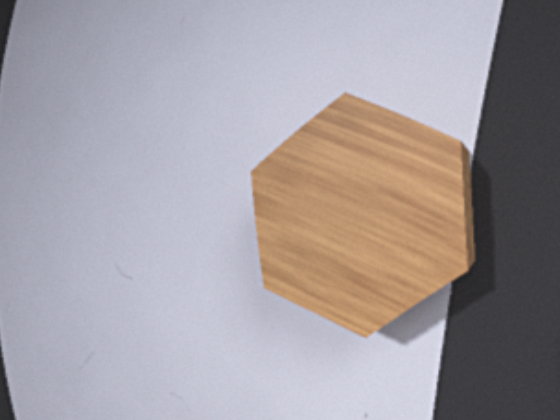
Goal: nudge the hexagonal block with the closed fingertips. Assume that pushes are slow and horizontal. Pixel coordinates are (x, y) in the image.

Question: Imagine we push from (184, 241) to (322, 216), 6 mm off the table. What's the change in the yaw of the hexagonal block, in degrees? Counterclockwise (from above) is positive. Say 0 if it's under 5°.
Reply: 0
